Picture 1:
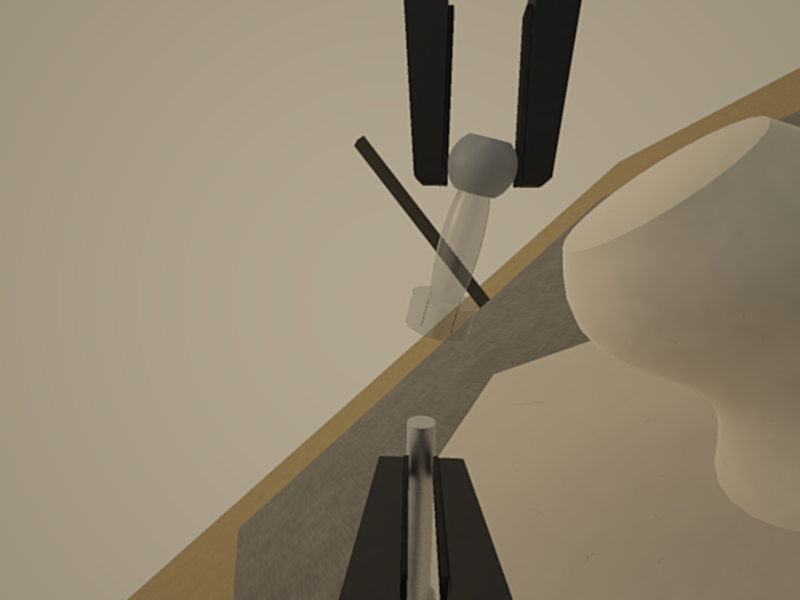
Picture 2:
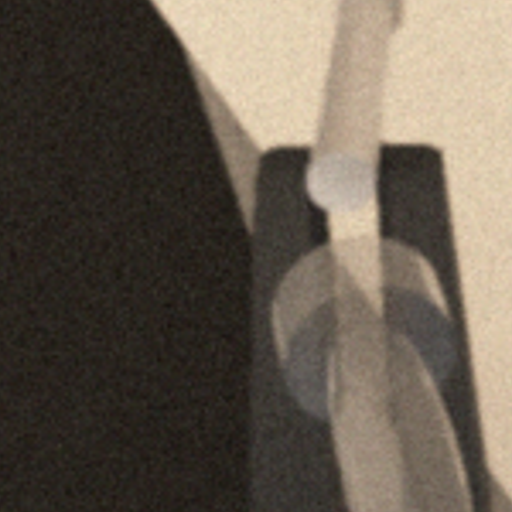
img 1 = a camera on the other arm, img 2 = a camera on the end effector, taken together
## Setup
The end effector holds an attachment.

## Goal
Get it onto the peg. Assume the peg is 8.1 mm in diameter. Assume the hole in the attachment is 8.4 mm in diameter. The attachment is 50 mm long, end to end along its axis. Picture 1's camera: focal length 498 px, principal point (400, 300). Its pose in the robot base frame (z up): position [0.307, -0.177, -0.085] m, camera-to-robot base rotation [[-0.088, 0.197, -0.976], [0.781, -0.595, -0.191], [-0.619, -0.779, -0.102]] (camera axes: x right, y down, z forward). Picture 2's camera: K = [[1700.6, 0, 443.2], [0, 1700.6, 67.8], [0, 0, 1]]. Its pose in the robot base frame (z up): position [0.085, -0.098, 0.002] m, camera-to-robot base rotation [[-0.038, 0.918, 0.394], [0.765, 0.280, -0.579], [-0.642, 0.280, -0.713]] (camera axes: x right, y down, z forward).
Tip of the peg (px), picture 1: (421, 421)
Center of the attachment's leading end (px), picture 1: (436, 328)
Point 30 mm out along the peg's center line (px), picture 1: (424, 318)
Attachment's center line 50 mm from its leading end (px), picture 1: (489, 138)
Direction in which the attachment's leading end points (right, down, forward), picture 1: [-0.23, 0.92, 0.31]
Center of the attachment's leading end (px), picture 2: (355, 304)
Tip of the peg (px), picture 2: (341, 182)
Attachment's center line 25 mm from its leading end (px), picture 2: (401, 470)
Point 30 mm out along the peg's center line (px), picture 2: (322, 317)
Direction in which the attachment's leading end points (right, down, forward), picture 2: [-0.21, -0.48, 0.85]
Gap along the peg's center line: 27 mm
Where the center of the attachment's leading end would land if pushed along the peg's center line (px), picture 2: (368, 183)
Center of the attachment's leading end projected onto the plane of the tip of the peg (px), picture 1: (433, 422)

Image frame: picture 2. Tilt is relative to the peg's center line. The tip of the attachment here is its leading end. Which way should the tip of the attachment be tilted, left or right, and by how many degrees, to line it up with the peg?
Right, 14 degrees

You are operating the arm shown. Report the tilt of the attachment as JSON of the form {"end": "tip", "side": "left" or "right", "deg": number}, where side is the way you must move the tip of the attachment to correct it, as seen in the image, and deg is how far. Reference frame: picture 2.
{"end": "tip", "side": "right", "deg": 14}

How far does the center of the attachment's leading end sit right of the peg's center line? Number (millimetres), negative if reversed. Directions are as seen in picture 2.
3

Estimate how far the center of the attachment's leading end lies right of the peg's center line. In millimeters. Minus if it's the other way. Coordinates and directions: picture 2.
3

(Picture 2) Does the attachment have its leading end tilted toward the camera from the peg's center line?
Yes

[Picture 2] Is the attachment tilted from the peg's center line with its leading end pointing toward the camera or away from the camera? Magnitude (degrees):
Toward, 5°
